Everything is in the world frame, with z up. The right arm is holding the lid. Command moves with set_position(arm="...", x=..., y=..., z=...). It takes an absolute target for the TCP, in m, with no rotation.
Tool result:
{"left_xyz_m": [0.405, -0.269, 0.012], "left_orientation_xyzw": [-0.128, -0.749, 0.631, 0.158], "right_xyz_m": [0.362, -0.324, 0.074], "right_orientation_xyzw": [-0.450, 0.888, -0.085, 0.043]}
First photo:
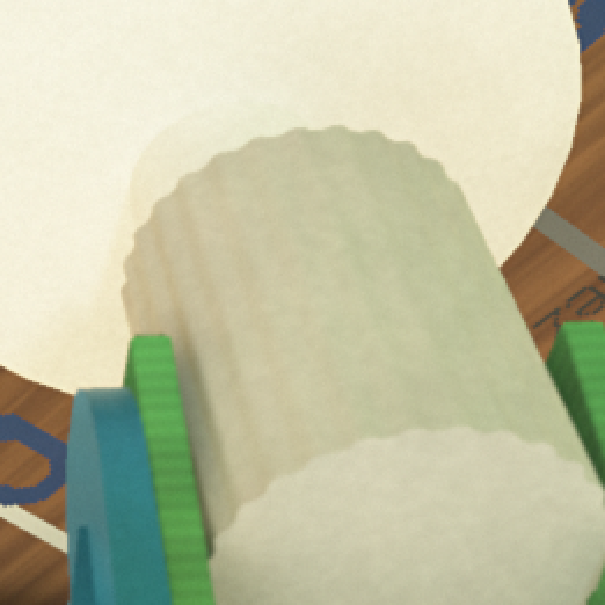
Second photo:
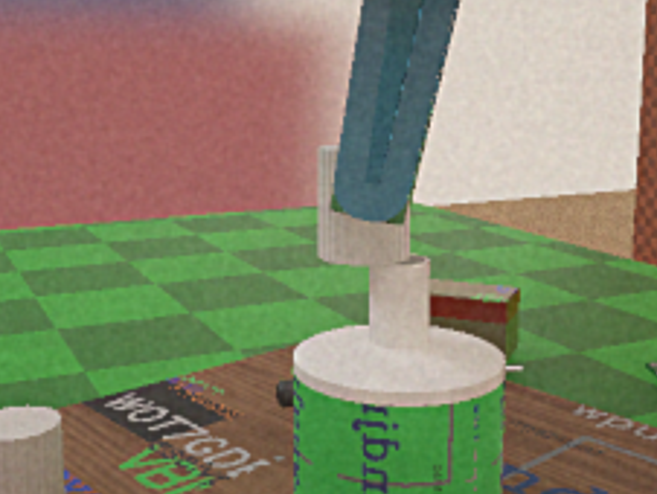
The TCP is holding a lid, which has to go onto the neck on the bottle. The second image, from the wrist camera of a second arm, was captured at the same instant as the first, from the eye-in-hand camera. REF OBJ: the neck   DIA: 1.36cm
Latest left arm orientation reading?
[-0.128, -0.749, 0.631, 0.158]
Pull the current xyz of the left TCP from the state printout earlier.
[0.405, -0.269, 0.012]
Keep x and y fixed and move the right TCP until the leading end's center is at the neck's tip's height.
set_position(arm="right", x=0.362, y=-0.324, z=0.074)
